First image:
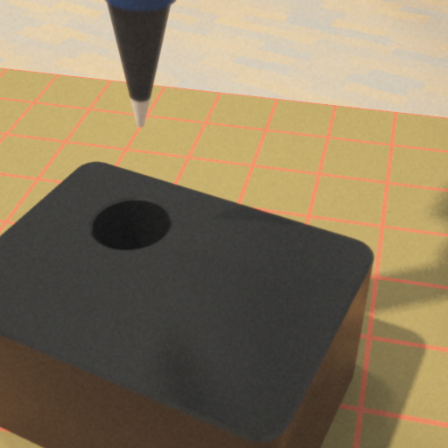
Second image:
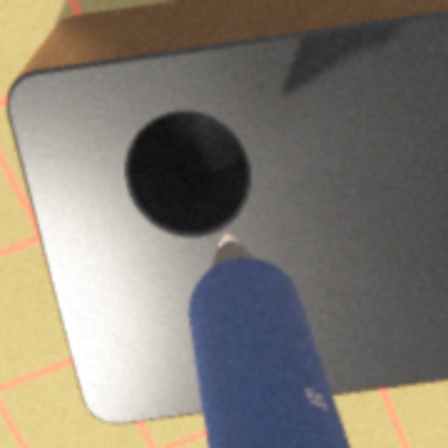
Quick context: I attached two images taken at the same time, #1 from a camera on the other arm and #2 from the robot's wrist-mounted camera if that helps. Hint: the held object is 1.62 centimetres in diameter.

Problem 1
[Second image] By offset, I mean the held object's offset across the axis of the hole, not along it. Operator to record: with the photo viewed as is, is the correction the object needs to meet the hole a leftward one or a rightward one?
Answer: Leftward
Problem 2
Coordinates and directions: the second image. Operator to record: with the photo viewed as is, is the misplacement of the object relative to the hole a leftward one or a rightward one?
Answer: Rightward
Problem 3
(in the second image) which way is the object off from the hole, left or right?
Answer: right
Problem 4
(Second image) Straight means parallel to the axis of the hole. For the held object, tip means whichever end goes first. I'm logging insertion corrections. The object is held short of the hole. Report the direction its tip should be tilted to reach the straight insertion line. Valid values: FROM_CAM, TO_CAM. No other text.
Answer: TO_CAM
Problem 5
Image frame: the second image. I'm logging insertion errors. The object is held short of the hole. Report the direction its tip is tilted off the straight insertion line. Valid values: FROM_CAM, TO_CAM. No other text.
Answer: FROM_CAM
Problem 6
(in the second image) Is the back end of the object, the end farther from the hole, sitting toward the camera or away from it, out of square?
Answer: Toward the camera
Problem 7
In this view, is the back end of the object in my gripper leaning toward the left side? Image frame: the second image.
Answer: No
